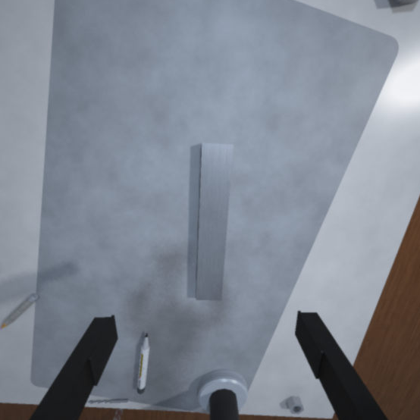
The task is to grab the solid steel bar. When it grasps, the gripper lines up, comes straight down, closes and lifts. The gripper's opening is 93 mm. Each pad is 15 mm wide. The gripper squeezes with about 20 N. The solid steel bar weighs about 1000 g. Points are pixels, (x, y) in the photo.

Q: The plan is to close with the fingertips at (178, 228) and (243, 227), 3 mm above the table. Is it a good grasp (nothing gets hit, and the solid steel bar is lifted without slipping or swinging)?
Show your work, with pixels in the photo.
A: Way in: clear.
The fingers overlap it by 12 mm from their tips.
Width at the pads: 39 mm
Once gripped, the pads press on it head-on.
Weight: about 1000 g
Center of mass: (212, 228), 1 mm horizontally from the middle of where it's gripped
The pads can hold that.
Answer: Yes.
